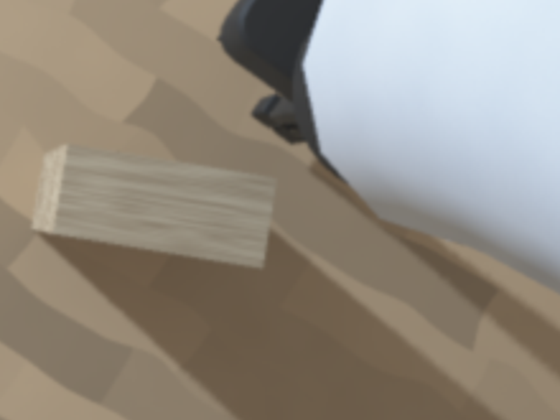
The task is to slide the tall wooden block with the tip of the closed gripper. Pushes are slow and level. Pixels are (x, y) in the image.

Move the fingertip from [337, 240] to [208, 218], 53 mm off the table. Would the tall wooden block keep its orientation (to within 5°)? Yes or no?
Yes
